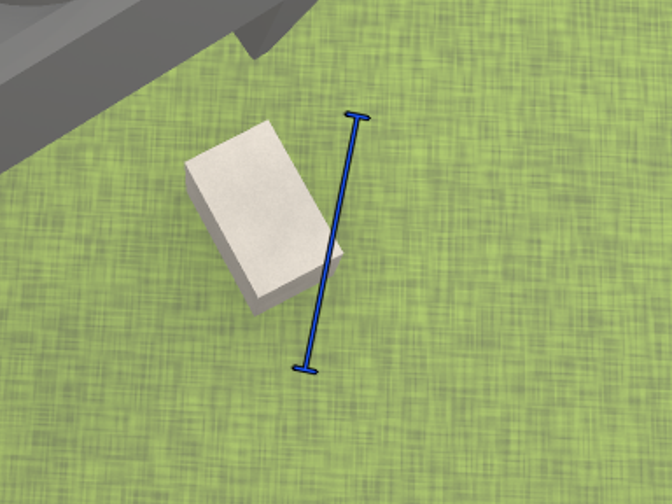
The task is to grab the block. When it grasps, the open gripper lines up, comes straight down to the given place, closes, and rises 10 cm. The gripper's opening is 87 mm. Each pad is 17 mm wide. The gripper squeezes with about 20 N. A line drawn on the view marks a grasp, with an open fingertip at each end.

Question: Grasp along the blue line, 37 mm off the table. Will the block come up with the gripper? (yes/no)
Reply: no
